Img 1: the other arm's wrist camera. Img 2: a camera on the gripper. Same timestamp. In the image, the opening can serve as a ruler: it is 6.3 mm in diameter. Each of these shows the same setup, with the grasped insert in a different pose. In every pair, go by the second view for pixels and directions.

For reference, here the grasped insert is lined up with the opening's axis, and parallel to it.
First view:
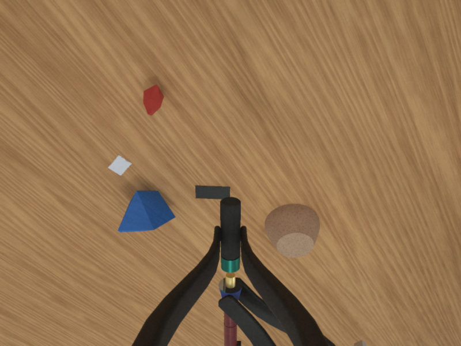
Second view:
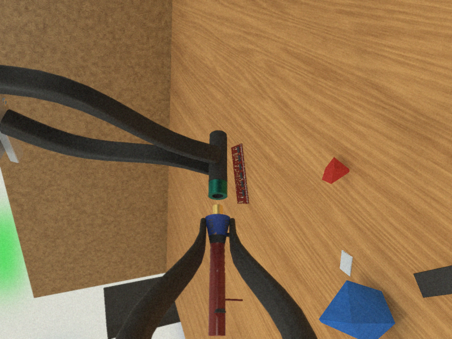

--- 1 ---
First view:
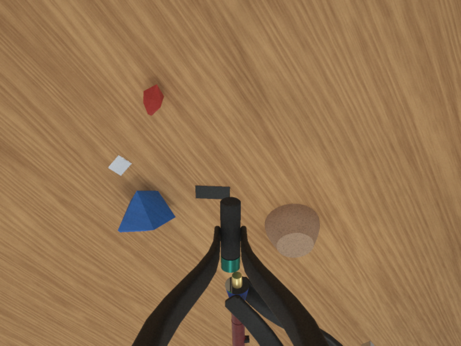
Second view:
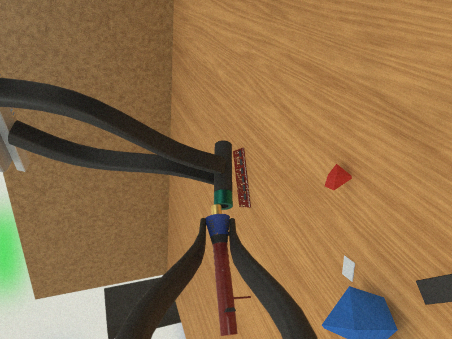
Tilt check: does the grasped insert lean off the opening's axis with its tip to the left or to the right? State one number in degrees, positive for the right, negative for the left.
-5.9
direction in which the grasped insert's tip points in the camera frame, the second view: [-0.11, -0.88, 0.46]
